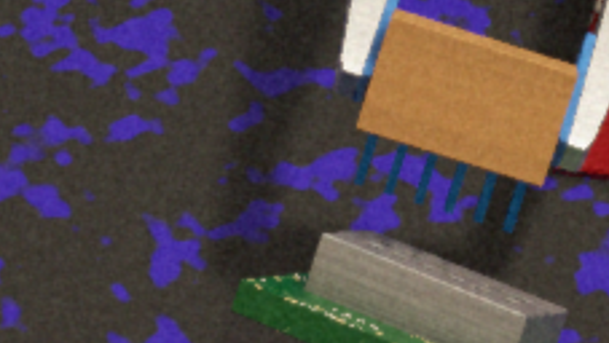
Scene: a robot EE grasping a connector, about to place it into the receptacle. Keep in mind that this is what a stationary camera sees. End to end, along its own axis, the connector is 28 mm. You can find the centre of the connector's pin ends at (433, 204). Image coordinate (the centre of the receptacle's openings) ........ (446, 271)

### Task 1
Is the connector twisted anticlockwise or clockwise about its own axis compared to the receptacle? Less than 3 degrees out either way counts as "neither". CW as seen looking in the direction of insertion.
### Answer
anticlockwise
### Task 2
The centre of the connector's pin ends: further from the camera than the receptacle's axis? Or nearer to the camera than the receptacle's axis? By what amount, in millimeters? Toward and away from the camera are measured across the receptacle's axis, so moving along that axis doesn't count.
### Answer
Unclear from this view: probably between 1.0 mm nearer and 10.0 mm further. A closer look or another angle would help.
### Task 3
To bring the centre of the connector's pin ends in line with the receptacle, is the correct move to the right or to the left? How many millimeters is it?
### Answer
right, 5.4 mm
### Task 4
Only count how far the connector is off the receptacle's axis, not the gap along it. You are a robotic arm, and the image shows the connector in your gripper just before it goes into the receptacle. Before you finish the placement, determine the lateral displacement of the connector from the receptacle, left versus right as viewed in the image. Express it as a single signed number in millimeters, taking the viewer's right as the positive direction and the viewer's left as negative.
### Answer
-5.4 mm
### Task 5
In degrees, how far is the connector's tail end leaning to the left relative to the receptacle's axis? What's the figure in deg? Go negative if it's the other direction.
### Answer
0
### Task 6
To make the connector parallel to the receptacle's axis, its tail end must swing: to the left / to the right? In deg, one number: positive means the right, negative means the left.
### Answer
0
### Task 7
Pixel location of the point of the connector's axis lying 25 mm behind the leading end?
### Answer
(479, 60)
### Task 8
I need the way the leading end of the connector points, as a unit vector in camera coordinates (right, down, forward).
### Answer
[-0.31, 0.94, 0.14]
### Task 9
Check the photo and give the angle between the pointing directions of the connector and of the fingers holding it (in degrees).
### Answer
53 degrees
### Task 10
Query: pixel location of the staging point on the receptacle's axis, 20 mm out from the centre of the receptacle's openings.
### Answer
(484, 156)
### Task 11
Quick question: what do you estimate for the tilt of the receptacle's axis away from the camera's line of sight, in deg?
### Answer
80 degrees
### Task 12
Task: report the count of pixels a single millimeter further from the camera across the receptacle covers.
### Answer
1.1
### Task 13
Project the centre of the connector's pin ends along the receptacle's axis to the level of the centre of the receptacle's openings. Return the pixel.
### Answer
(415, 258)
